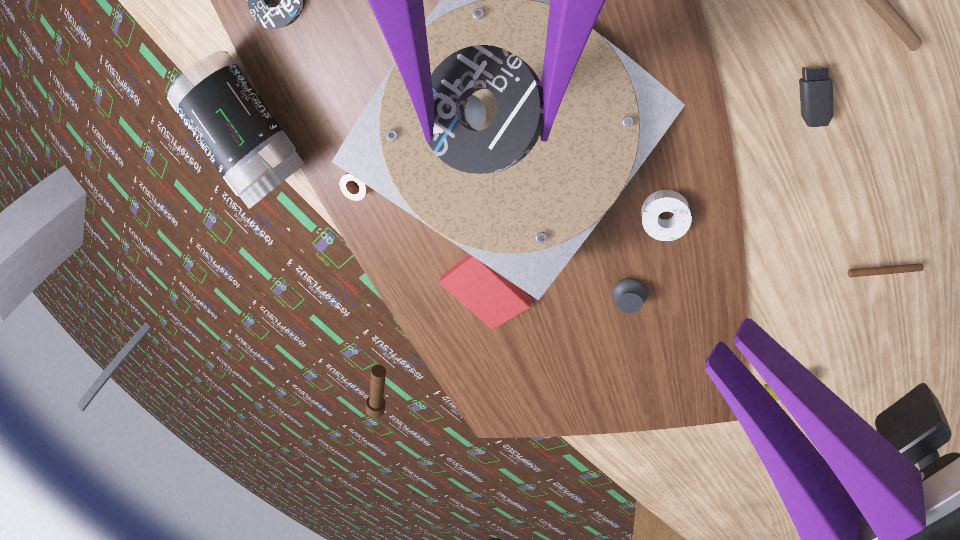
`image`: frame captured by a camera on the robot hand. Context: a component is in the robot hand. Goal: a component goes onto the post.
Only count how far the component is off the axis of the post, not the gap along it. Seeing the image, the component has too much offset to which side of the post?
The right
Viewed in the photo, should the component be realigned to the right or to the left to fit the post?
Left
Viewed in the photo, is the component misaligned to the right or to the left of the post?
Right
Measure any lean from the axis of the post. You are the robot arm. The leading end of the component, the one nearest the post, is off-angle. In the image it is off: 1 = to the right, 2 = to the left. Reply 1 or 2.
1
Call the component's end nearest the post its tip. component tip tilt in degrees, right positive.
25
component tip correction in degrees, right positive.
-25
